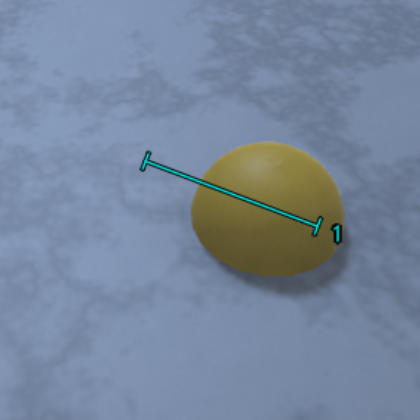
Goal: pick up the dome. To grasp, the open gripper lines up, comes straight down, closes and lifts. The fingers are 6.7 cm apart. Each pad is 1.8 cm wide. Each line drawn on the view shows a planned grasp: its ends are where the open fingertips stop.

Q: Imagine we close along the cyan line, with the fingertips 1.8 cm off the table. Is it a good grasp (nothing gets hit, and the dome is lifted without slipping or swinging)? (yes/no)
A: no
